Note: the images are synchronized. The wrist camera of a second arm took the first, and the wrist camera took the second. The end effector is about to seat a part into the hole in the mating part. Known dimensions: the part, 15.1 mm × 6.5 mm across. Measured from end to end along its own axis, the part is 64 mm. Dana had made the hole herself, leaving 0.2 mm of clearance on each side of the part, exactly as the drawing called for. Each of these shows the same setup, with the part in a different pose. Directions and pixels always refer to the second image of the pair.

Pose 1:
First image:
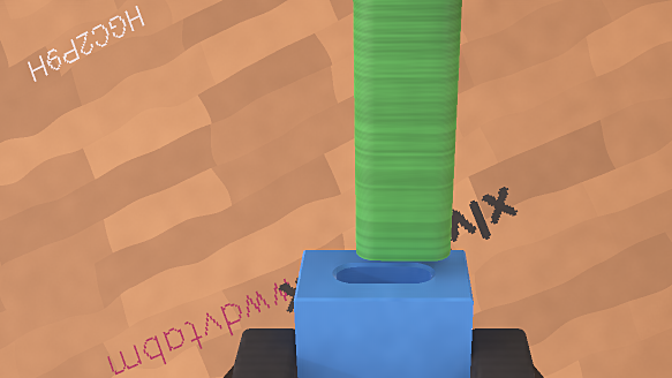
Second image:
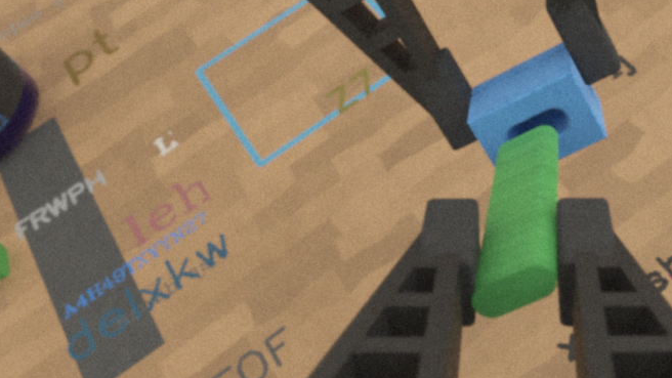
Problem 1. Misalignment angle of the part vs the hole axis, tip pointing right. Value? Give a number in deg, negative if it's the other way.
+2
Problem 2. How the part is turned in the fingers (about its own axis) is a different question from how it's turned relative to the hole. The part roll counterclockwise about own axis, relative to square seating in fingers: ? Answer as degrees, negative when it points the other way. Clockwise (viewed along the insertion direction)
+27
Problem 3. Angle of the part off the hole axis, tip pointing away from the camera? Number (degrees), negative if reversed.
+3
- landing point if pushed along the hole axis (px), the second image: (528, 140)

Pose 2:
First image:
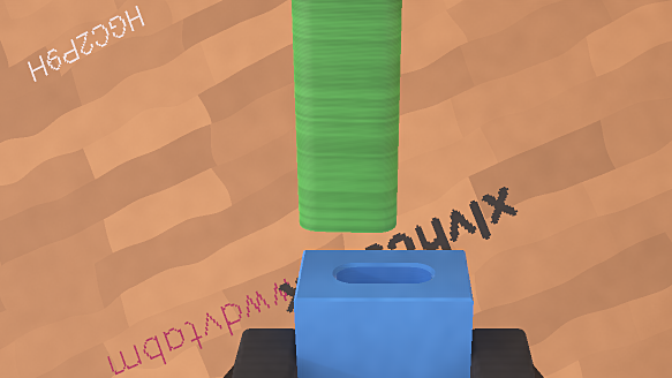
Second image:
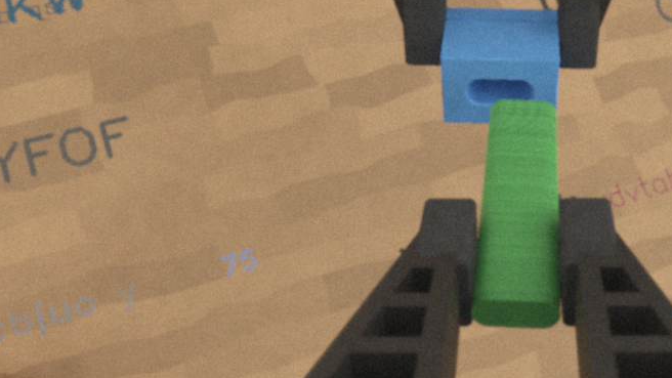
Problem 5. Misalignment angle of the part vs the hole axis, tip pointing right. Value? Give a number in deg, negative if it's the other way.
+1
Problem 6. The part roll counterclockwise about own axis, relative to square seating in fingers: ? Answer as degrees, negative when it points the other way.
-2
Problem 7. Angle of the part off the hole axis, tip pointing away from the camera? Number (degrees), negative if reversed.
+4
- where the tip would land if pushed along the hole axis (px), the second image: (523, 89)

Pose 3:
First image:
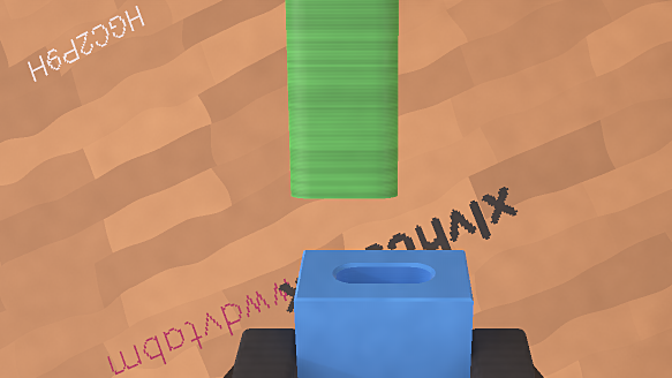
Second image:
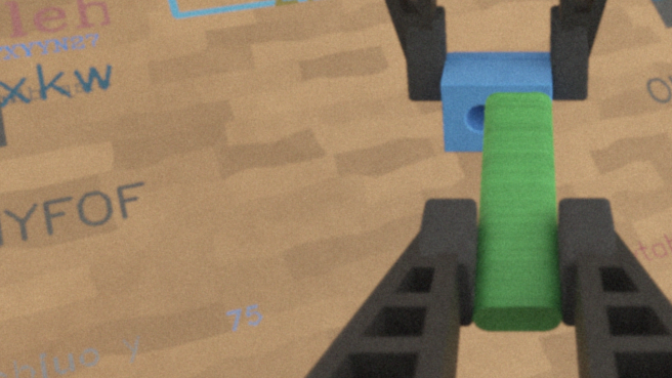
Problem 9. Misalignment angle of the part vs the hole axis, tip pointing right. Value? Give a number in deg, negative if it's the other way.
0
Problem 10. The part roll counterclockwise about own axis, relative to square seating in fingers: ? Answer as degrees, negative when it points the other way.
0
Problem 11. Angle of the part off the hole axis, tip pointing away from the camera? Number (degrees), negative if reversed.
-11
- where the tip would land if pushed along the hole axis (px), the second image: (518, 75)

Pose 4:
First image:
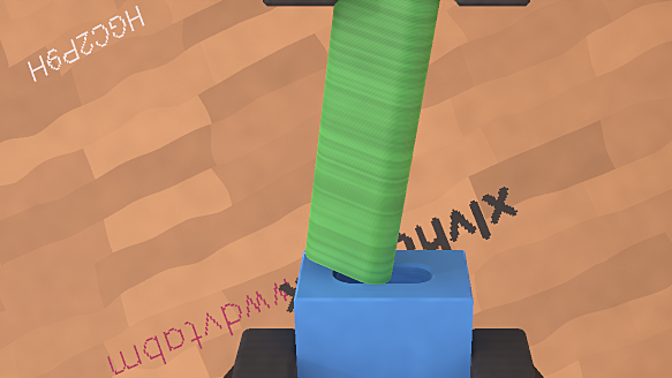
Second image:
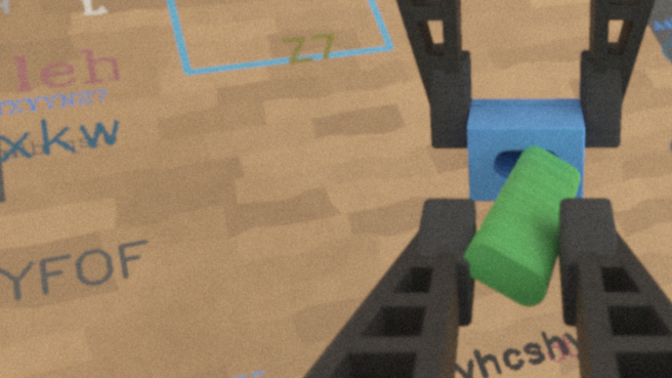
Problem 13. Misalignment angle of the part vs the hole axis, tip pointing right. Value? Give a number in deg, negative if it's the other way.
+8
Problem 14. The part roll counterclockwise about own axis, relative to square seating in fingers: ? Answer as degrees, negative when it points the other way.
-29
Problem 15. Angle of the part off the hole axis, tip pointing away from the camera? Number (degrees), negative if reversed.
+6
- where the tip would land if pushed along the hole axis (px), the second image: (550, 166)
